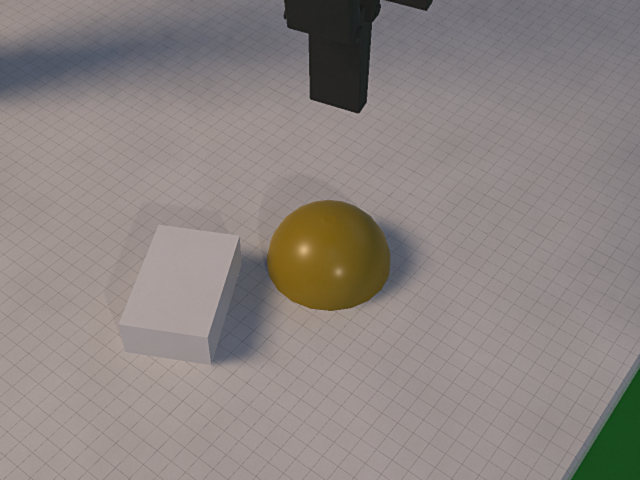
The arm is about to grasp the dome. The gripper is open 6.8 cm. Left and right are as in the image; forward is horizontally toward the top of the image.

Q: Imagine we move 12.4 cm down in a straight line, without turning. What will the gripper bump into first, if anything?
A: Nothing
